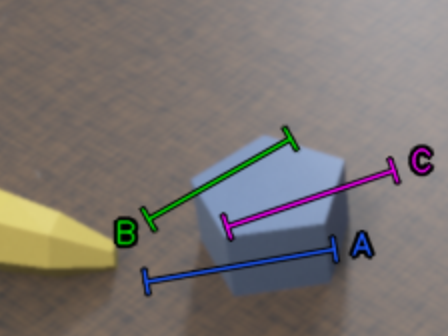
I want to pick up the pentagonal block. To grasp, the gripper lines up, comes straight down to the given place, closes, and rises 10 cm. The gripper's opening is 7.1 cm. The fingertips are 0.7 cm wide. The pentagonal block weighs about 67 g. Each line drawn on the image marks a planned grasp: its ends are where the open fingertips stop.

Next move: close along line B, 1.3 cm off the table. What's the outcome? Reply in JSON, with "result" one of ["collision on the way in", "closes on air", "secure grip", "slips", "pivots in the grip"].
{"result": "closes on air"}
